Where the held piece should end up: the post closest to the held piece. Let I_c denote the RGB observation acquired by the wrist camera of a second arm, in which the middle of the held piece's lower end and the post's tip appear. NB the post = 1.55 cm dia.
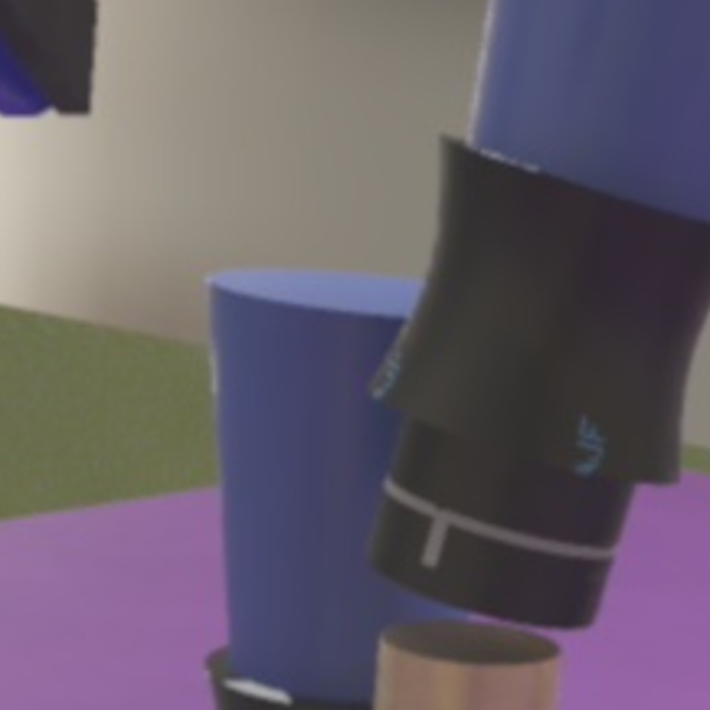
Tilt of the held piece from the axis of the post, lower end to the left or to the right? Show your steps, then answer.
Lower end at (480, 590)
30 mm back along its center line: (578, 255)
If it were straight, that would be at (511, 242)
The difference has a component of 68.0 px to the right
At about 12.06 px/mm, that's 68.0 / 12.06 = 5.6 mm
Its tail end leans asin(5.6 / 30) = 11° that way, so its lower end points to the left
Answer: left
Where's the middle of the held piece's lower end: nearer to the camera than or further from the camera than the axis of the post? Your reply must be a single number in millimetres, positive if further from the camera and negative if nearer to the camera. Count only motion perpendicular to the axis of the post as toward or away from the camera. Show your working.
Lower end at (480, 590), post at (471, 641)
Gap along the axis ≈ 4.0 mm
Pushed straight on, it lands at (476, 636)
Its miss has a component of 6.0 px further from the camera
Scale that way ≈ 2.88 px/mm
Offset = 6.0 / 2.88 = 2.1 mm
Answer: +2.1
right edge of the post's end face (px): (561, 649)
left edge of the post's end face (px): (380, 633)
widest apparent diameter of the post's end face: 182 px
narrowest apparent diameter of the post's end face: 45 px
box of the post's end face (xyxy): [380, 618, 561, 665]
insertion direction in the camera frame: [-0.12, 0.96, 0.24]
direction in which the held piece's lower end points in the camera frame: [-0.30, 0.93, 0.18]
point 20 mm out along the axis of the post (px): (491, 412)
